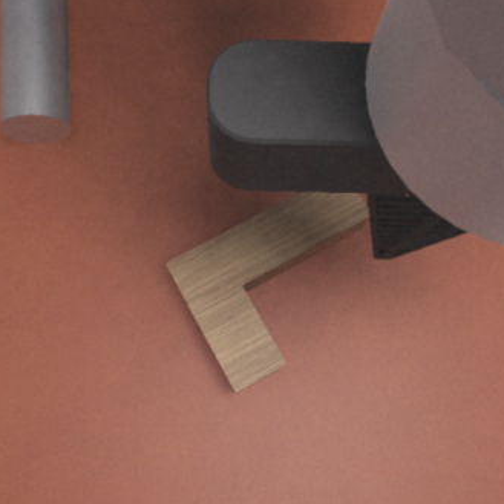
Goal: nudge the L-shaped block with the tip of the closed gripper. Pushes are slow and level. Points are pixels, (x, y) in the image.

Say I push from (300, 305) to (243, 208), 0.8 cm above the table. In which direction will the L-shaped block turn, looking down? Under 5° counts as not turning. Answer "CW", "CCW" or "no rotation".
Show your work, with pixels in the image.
In the image, it goes mostly up.
The center of mass is at (259, 273).
The push's line passes right of the center of mass.
Pushing up, right of the center of mass, turns it counterclockwise.
Answer: CCW
